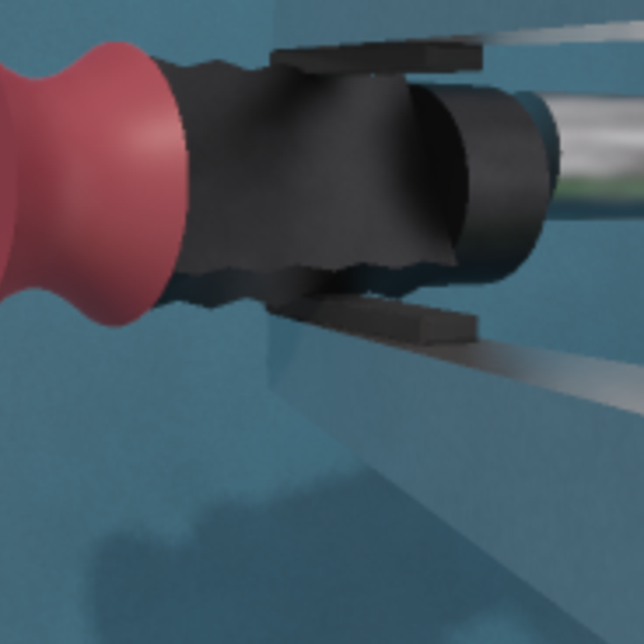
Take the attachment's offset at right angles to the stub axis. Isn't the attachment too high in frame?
No
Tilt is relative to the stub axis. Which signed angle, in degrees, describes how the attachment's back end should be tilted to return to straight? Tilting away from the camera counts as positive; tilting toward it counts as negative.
+9°
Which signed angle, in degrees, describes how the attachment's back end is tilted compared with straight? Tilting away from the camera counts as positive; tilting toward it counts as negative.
-9°
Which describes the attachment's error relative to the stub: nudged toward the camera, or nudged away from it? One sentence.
It's nudged toward the camera.
